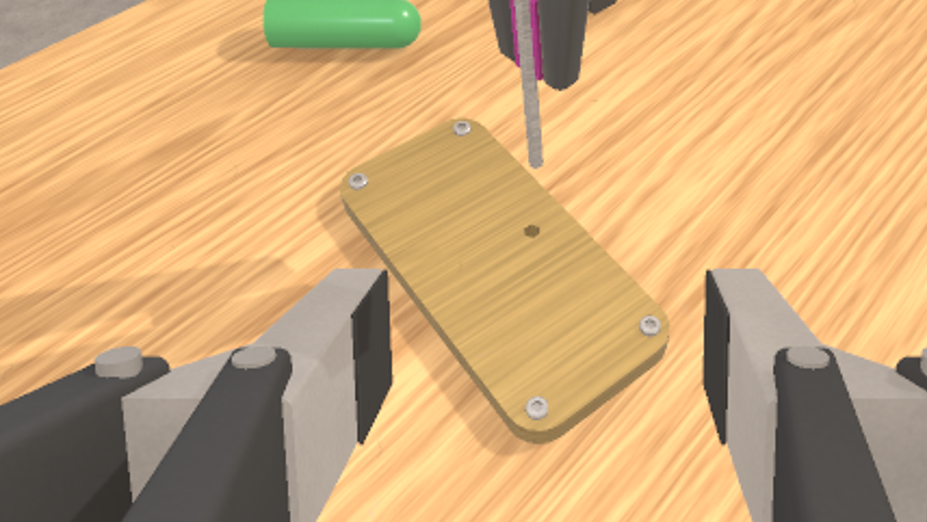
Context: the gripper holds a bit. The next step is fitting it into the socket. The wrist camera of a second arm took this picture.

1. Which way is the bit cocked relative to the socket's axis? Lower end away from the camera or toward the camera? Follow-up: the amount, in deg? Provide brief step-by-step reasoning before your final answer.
Lower end at [536, 164]
30 mm back along its center line: [527, 58]
If it were straight, that would be at [535, 64]
The difference has a component of 6.9 px away from the camera
At about 3.29 px/mm, that's 6.9 / 3.29 = 2.1 mm
Its back end leans asin(2.1 / 30) = 4° that way, so its lower end points toward the camera
Answer: toward, 4°

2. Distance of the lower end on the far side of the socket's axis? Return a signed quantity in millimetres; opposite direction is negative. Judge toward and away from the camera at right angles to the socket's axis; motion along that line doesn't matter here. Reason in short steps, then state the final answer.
Lower end at [536, 164], socket at [531, 230]
Gap along the axis ≈ 23.7 mm
Pushed straight in, it lands at [537, 227]
Its miss has a component of 2.5 px away from the camera
Scale that way ≈ 3.25 px/mm
Offset = 2.5 / 3.25 = 0.8 mm
Answer: +0.8

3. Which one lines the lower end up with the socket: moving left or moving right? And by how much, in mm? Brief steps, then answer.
Lower end at [536, 164], socket at [531, 230]
Gap along the axis ≈ 23.7 mm
Pushed straight in, it lands at [537, 227]
Its miss has a component of 5.2 px right
Scale that way ≈ 4.05 px/mm
Offset = 5.2 / 4.05 = 1.3 mm
Answer: left, 1.3 mm

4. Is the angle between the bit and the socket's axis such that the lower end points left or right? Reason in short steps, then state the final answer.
Lower end at [536, 164]
30 mm back along its center line: [527, 58]
If it were straight, that would be at [535, 64]
The difference has a component of 7.2 px left
At about 4.98 px/mm, that's 7.2 / 4.98 = 1.4 mm
Its back end leans asin(1.4 / 30) = 3° that way, so its lower end points right
Answer: right

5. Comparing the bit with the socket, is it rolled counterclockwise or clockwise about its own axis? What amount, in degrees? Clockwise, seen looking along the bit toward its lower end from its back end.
Unclear from this view: probably between 27° clockwise and 19° counterclockwise. I'd look again from closer, or from another side.
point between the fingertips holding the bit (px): [538, 66]
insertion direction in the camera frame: [-0.03, 0.69, 0.72]
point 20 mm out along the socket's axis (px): [530, 177]
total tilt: 5°
